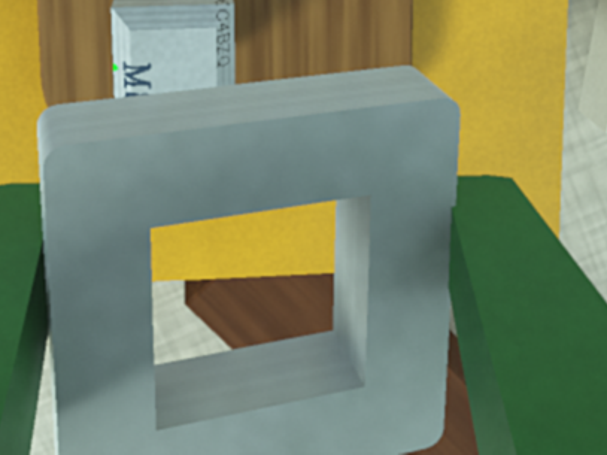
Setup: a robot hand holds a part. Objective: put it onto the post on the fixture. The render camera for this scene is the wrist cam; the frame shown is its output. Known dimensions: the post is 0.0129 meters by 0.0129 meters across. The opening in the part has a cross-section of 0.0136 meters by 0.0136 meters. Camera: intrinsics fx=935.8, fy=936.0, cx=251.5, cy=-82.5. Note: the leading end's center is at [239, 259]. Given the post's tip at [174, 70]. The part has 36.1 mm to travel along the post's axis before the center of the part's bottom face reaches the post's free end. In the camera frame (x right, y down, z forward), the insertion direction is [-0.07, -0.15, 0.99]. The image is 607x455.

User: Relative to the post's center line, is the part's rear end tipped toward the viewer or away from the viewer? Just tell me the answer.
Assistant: Away
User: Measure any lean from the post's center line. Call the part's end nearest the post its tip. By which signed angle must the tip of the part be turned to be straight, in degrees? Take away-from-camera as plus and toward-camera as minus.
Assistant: +4.9°
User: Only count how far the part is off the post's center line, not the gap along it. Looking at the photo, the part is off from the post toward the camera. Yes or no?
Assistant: No
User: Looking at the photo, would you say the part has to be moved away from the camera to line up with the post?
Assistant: No
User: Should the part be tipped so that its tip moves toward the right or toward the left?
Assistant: Its tip should move toward the right.
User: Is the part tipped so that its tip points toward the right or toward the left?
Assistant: Its tip points toward the left.
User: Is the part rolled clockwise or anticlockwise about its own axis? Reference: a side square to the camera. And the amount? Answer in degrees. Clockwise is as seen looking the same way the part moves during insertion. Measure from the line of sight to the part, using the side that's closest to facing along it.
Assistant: 21.8 degrees clockwise
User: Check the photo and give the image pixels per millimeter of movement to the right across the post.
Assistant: 9.6
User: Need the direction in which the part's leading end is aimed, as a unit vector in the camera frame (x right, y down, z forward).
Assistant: [-0.27, -0.22, 0.94]
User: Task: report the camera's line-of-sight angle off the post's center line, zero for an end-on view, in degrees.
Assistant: 17.6
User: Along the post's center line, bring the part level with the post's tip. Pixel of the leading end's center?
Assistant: [220, 85]
